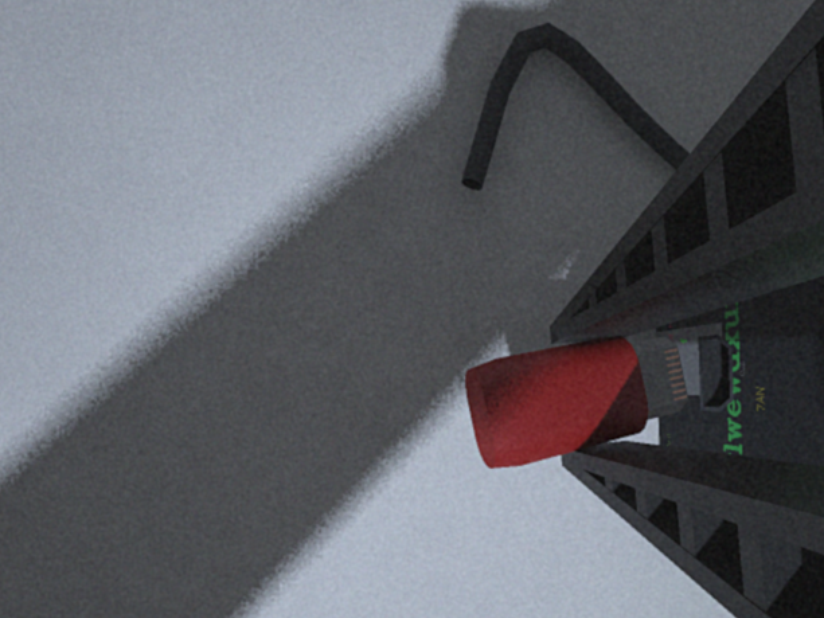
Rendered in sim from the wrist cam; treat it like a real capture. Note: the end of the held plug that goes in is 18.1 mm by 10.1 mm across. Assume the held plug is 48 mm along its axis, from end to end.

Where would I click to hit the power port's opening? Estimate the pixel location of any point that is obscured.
x=715, y=373
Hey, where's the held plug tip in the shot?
x=670, y=374
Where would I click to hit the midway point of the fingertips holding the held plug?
x=588, y=392
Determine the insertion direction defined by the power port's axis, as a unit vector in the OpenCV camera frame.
[0.94, -0.04, 0.33]
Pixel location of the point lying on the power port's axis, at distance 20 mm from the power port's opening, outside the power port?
x=652, y=376
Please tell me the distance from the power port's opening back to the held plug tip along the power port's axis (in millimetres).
22.3 mm
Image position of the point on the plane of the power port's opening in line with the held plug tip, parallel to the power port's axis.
x=744, y=371
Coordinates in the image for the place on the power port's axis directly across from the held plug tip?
x=645, y=376
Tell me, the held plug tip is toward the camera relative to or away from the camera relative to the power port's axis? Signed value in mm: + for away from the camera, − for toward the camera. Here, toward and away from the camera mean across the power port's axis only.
-10.4
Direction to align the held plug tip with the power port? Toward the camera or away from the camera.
Away
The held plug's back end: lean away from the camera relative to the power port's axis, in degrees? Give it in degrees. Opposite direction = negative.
-1
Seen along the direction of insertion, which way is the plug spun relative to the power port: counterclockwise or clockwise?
It's spun counterclockwise.
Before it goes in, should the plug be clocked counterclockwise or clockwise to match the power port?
clockwise
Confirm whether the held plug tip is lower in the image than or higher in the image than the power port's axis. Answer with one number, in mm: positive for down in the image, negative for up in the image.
-0.3
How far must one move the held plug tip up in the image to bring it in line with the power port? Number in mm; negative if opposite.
-0.3
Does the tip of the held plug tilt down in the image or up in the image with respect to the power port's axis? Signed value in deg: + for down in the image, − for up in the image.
-9
